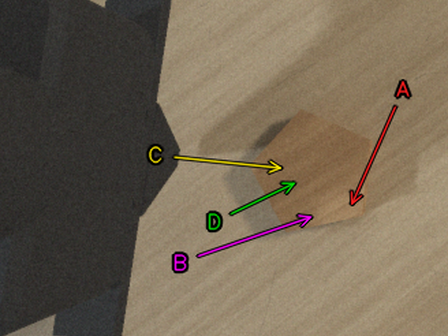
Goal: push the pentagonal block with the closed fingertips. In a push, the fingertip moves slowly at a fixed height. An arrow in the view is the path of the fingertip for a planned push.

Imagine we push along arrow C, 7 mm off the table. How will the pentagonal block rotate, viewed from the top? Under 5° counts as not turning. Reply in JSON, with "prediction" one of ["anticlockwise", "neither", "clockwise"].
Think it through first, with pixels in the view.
The push goes from (174, 157) to (280, 168).
In the view, it goes mostly right.
The center of mass is at (316, 171).
The push's line passes through the center of mass.
Pushing right, through the center of mass, slides it with almost no turn.
Answer: {"prediction": "neither"}
